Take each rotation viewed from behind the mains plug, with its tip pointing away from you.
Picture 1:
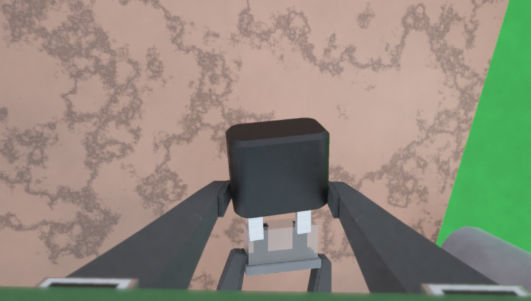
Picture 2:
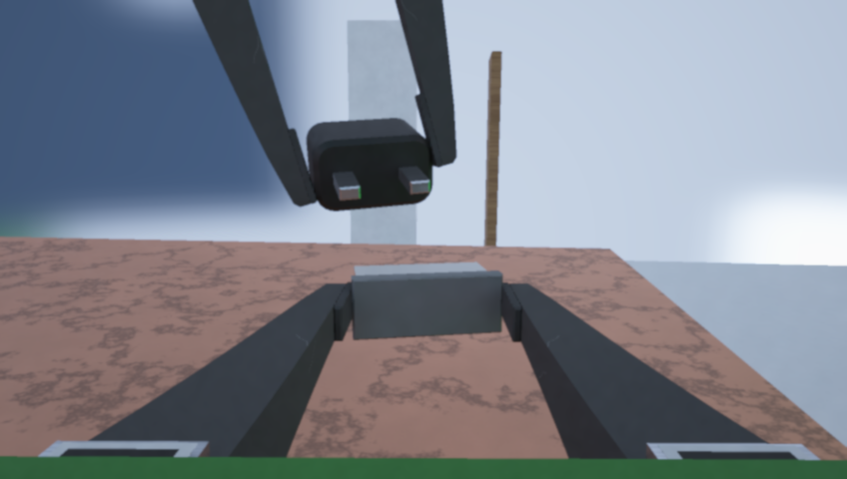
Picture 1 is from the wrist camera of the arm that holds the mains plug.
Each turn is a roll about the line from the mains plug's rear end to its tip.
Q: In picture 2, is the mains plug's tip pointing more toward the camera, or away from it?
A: toward
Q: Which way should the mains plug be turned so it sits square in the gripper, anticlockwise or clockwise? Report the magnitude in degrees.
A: clockwise, 12 deg
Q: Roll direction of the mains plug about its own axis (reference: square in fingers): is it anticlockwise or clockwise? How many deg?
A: anticlockwise, 12 deg
